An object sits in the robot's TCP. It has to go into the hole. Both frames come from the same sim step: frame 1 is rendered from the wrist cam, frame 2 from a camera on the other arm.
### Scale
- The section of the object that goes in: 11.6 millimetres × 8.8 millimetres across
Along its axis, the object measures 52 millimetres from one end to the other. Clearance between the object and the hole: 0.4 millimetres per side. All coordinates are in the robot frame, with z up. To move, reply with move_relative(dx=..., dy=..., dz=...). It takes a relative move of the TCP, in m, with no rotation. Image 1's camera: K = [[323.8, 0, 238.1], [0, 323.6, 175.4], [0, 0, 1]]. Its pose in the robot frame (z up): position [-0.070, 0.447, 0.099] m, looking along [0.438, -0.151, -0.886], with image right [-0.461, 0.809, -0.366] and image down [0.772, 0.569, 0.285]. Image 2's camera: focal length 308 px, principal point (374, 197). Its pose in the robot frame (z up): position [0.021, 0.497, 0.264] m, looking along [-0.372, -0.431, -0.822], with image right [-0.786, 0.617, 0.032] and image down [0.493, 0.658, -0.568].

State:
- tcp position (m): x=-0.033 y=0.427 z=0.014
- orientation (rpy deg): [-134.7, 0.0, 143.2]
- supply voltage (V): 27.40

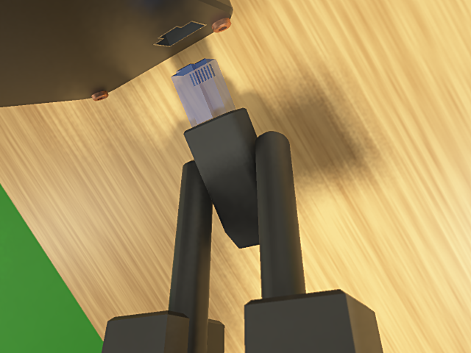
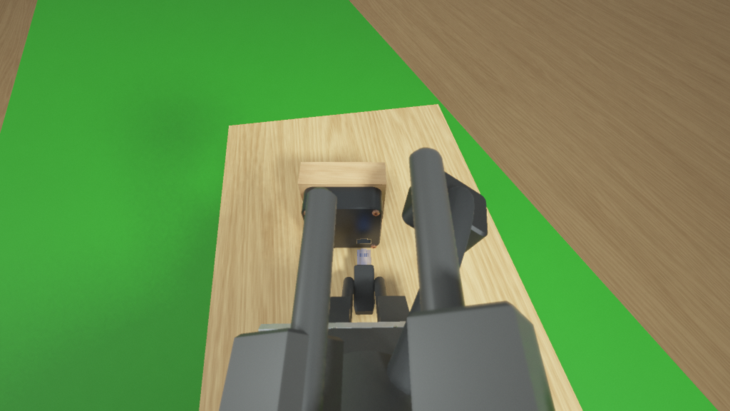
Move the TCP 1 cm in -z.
move_relative(dx=0.000, dy=0.000, dz=-0.010)
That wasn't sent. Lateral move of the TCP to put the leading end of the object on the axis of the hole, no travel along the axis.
move_relative(dx=0.000, dy=0.000, dz=0.000)
